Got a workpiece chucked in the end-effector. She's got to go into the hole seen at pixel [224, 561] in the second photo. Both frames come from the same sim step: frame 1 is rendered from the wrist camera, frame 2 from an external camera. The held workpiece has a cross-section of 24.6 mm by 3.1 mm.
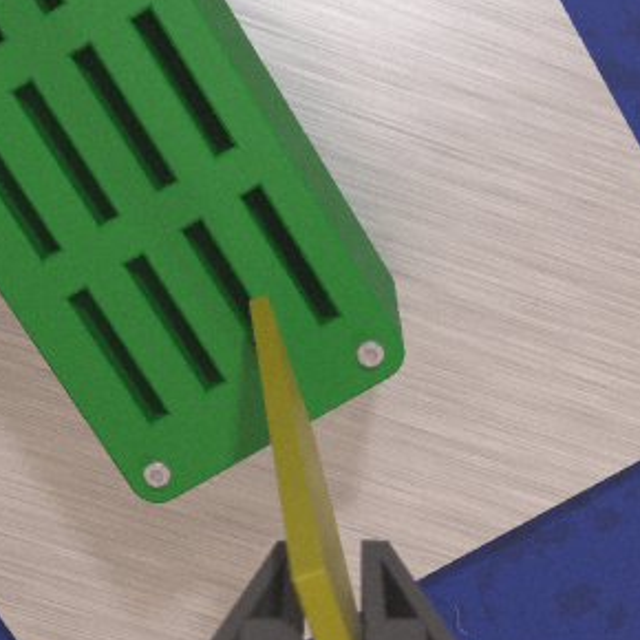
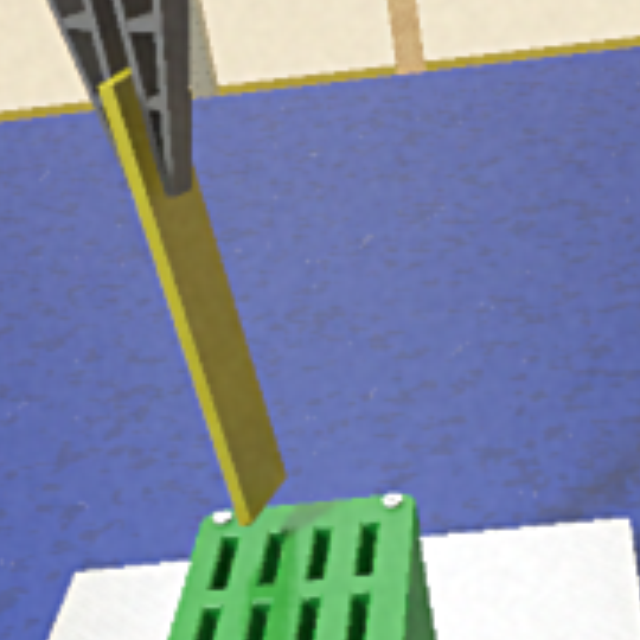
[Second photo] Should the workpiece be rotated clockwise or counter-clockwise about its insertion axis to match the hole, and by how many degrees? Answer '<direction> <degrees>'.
counter-clockwise 14

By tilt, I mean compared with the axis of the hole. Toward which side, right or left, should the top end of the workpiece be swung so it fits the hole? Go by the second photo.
right

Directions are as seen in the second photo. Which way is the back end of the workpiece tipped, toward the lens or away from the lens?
Away from the lens

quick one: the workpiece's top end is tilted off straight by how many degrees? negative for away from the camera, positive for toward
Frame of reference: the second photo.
-4°

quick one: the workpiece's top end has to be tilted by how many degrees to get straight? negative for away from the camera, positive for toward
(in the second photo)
+4°

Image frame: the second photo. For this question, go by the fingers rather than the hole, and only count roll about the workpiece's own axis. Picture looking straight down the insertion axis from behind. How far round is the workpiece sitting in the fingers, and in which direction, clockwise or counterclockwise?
17° counterclockwise

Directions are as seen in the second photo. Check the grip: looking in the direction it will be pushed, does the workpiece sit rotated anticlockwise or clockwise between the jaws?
It sits rotated anticlockwise between the jaws.

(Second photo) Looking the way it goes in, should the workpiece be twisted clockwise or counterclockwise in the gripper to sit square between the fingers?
It should be twisted clockwise in the gripper.

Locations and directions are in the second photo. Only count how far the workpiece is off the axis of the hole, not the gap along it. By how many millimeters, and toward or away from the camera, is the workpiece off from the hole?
11 mm away from the camera.

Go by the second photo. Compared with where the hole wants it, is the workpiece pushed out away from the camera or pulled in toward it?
Pushed out

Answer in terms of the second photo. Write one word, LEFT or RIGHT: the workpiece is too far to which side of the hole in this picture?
RIGHT

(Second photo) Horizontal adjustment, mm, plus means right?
-12 mm
